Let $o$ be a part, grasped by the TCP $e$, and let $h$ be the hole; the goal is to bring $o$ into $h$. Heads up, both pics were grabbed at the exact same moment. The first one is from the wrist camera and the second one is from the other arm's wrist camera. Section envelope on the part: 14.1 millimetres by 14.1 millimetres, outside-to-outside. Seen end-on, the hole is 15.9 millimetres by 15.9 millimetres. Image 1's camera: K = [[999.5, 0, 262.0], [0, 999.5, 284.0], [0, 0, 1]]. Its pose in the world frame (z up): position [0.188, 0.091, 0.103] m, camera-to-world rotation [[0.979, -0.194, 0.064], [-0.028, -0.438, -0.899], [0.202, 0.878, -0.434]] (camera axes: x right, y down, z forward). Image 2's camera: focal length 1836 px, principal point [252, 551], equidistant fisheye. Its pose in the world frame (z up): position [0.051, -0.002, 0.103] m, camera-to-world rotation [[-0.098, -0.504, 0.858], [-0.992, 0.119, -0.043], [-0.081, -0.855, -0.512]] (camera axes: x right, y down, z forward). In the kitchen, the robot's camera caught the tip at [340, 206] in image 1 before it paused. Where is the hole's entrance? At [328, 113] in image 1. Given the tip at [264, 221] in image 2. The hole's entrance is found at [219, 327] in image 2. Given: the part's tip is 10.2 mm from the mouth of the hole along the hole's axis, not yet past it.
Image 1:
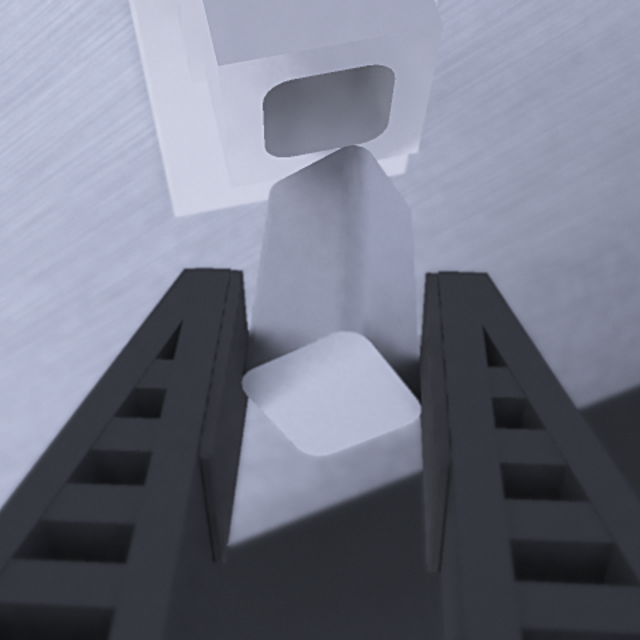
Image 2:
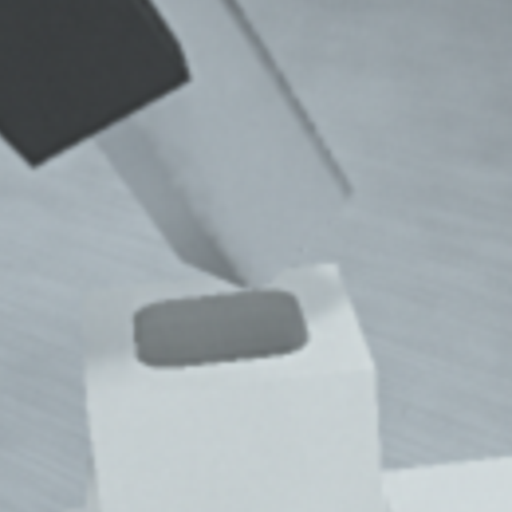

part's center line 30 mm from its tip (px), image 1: [332, 382]
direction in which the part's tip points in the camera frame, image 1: [0.09, -0.64, 0.77]
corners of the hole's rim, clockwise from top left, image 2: [131, 304], [293, 285], [314, 352], [138, 372]
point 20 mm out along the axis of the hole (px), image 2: [199, 123]
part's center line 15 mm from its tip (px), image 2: [184, 104]
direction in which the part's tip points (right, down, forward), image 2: [0.46, 0.57, 0.69]
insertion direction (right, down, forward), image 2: [0.08, 0.86, 0.51]
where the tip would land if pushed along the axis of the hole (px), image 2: [272, 324]
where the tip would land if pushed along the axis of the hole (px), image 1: [321, 137]
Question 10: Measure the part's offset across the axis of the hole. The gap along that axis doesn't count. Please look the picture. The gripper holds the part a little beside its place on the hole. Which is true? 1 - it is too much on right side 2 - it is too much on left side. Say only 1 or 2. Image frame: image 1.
2
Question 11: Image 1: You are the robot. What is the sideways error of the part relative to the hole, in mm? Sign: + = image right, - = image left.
-1.6 mm
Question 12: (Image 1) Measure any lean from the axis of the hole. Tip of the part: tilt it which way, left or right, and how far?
10° to the left
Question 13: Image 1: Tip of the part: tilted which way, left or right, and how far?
10° to the right
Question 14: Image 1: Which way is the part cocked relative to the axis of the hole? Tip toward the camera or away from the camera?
away
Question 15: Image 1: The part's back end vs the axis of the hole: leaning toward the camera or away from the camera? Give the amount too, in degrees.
toward, 28°
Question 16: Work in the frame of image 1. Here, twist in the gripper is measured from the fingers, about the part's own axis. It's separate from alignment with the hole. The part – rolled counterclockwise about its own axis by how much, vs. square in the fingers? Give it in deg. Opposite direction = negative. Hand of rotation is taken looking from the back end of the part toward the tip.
32
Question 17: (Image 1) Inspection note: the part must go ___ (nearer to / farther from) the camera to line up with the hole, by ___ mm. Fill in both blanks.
Nearer to, 4.7 mm
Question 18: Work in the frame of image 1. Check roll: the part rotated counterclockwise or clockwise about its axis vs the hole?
counterclockwise
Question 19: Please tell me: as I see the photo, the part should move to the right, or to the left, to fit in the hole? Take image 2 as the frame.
To the left
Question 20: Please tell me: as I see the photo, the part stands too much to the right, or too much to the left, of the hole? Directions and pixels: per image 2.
Too much to the right
